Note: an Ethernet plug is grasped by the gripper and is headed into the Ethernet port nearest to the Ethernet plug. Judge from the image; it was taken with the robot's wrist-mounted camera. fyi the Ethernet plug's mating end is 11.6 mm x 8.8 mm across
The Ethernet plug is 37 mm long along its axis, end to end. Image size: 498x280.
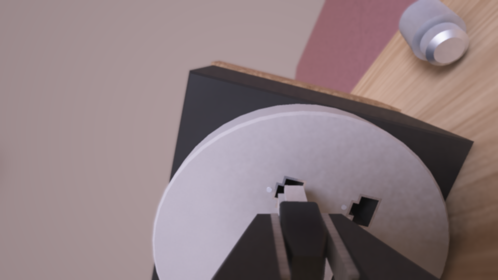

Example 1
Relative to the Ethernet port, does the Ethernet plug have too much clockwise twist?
No.

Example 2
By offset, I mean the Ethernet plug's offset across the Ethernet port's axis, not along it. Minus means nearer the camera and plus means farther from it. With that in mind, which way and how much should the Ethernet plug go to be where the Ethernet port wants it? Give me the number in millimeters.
+0.7 mm

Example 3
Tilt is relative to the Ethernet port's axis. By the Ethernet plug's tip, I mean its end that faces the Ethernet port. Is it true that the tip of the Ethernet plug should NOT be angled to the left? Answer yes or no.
no

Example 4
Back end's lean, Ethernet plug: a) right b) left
b
